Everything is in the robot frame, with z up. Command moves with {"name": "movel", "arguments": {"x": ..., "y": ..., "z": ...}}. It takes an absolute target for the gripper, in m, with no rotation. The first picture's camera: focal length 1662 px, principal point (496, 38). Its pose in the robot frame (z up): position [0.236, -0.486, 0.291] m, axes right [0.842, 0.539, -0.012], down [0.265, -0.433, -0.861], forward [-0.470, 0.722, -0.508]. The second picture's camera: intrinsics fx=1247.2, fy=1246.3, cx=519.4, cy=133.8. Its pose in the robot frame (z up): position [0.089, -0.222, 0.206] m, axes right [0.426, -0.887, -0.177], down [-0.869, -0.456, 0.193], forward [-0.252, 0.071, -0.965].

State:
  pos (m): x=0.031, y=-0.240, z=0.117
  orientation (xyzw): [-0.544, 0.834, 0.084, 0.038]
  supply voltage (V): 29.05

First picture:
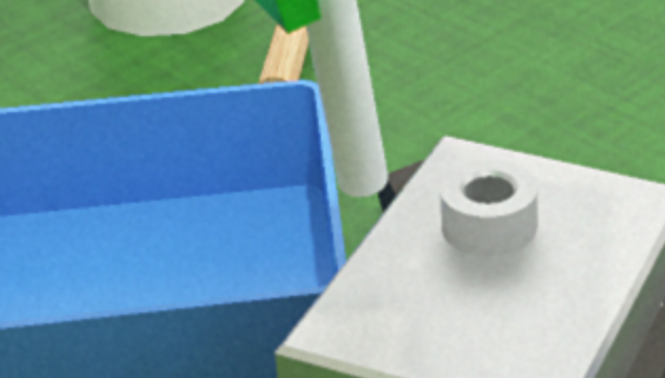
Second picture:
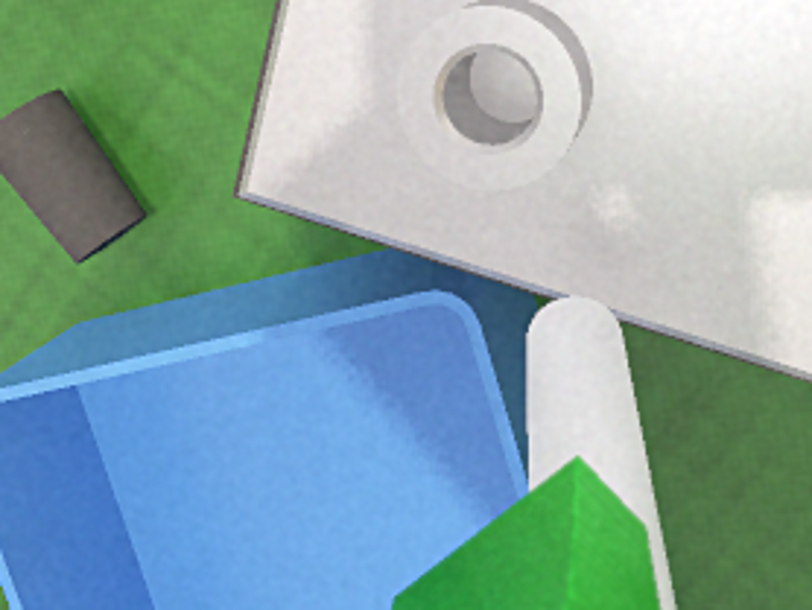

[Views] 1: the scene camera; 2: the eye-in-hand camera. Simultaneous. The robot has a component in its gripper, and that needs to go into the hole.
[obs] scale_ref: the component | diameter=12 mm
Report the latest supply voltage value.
29.05 V
